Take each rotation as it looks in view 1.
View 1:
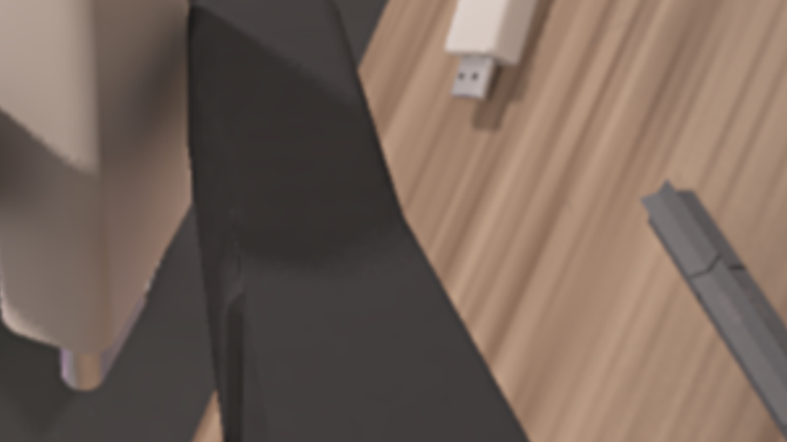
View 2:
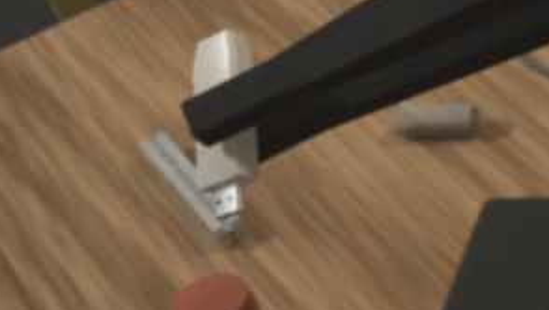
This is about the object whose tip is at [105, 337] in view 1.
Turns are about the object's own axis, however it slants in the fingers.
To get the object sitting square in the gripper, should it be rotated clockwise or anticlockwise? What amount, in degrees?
25.4° anticlockwise
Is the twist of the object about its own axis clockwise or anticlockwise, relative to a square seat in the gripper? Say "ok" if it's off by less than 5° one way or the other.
Clockwise
